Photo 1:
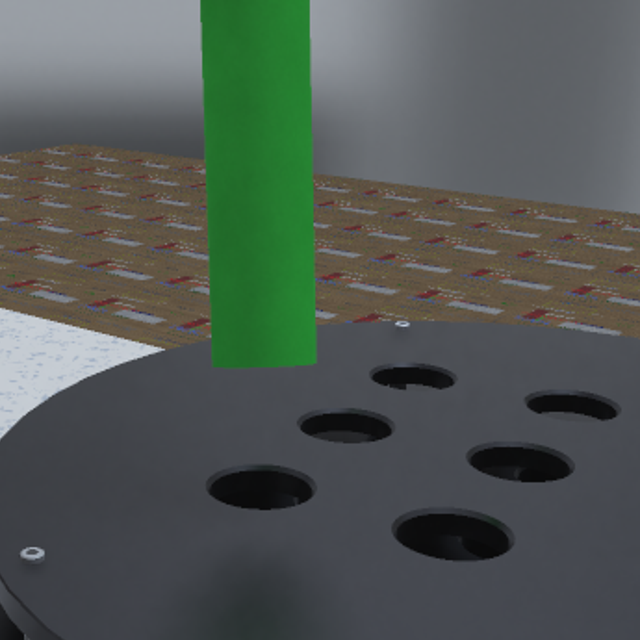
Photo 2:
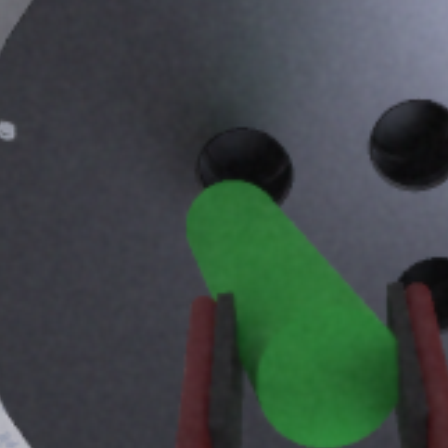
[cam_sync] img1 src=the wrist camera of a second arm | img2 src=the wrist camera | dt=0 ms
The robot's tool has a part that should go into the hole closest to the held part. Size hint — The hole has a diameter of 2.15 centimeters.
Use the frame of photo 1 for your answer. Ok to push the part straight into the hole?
Not yet. Swing the part's back end 3° right and 15° towards the camera, pivoting on its tip. Shift the part 2.4 mm away from the camera. Then guide it straight in.

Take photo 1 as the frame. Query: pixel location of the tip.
(264, 364)

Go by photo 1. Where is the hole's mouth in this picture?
(261, 486)

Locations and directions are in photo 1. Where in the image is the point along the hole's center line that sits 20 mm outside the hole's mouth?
(263, 396)

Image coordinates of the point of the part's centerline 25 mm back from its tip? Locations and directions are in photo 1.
(260, 236)

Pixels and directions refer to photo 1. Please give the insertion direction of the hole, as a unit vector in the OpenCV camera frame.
[0.00, 0.91, 0.41]

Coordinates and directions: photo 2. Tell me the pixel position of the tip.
(233, 227)

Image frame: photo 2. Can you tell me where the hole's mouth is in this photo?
(244, 174)

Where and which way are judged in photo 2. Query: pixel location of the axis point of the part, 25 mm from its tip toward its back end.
(251, 254)

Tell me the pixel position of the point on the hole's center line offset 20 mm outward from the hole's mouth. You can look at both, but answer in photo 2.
(242, 207)

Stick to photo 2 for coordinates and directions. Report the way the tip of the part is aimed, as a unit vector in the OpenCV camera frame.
[-0.28, -0.35, 0.89]

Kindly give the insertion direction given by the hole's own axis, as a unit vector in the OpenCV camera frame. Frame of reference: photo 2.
[-0.10, -0.55, 0.83]

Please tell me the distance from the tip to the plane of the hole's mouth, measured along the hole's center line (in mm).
27.4

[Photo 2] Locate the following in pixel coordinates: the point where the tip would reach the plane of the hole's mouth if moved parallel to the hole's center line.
(237, 179)

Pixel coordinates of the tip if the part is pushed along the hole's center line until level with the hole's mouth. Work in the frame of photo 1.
(260, 490)
